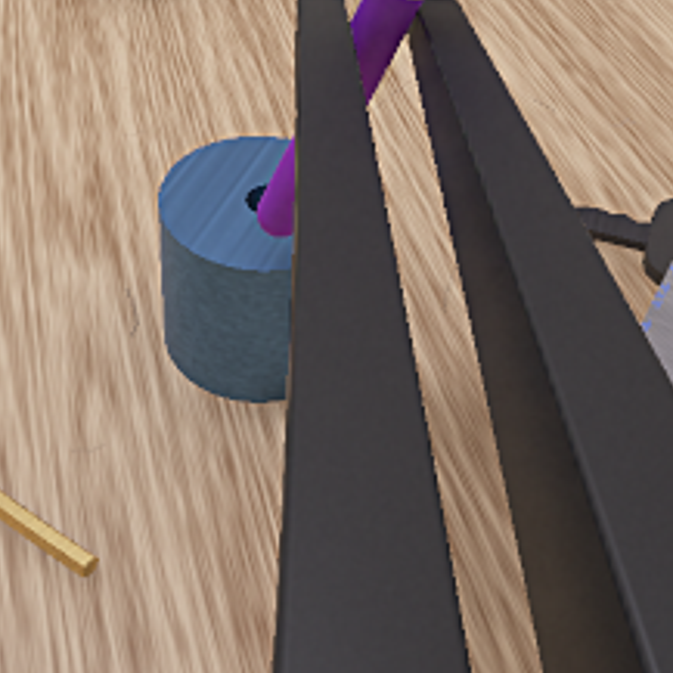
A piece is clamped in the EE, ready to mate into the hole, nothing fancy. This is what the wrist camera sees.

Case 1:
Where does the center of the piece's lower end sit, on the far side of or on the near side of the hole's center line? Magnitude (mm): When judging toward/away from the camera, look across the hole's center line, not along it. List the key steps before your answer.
Bottom at (272, 229), hole at (269, 200)
Gap along the axis ≈ 4.3 mm
Pushed straight in, it lands at (271, 251)
Its miss has a component of 51.4 px to the near side
Scale that way ≈ 4.55 px/mm
Offset = 51.4 / 4.55 = 11.3 mm
Answer: Near side, 11.3 mm
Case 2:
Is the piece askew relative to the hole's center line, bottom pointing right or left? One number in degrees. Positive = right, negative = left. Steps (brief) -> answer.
Bottom at (272, 229)
30 mm back along its center line: (359, 64)
If it were straight, that would be at (280, 51)
The difference has a component of 79.5 px right
At about 8.03 px/mm, that's 79.5 / 8.03 = 9.9 mm
Its top leans asin(9.9 / 30) = 19° that way, so its bottom points left
Answer: -19
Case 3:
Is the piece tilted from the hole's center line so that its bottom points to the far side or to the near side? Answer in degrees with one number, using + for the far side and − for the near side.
-1
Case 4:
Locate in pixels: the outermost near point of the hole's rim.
(268, 216)
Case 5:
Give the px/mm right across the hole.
6.6
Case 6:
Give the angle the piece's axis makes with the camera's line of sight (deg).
51°
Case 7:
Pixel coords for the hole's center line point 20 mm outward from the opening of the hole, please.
(274, 93)
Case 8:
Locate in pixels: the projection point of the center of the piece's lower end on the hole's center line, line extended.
(270, 178)
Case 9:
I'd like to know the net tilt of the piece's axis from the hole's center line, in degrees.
19°
